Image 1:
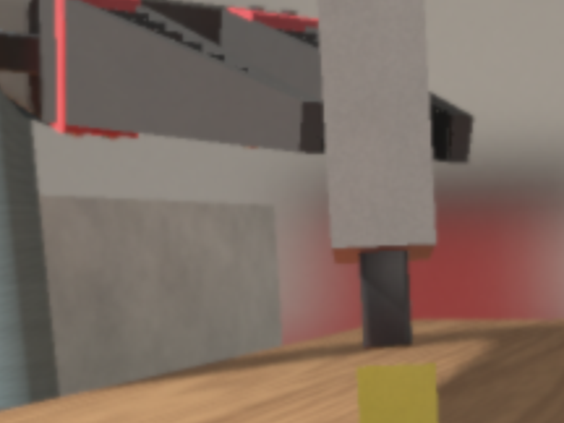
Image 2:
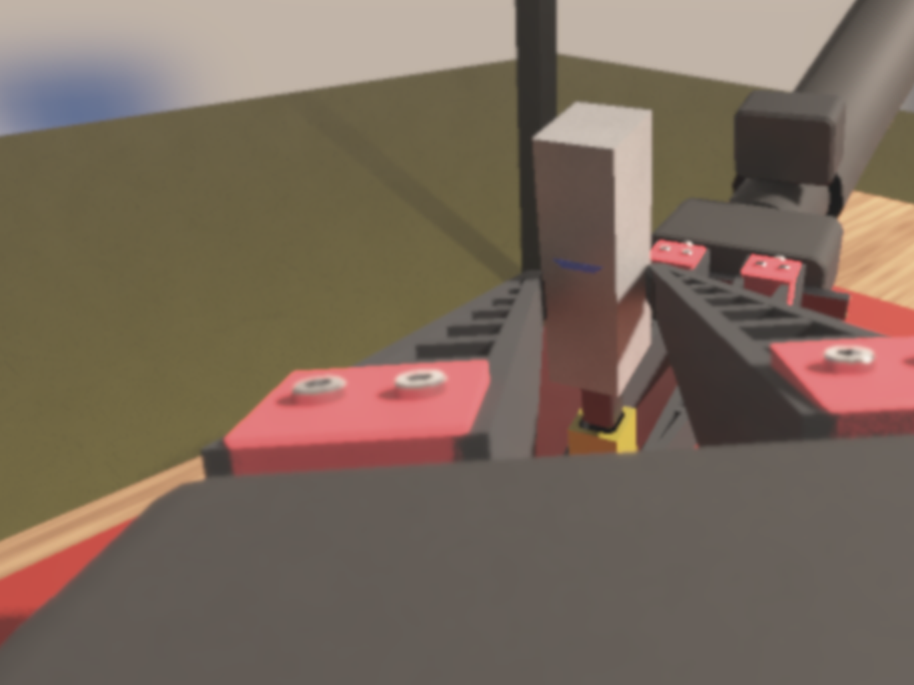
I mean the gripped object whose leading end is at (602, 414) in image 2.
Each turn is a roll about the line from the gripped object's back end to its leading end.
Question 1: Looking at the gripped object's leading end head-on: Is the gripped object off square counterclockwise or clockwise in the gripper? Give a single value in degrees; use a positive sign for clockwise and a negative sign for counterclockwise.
-25
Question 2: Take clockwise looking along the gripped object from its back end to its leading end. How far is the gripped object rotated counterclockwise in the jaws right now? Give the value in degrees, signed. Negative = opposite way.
-25
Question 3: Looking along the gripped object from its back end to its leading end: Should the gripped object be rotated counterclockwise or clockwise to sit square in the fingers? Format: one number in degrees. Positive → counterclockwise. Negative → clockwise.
+25
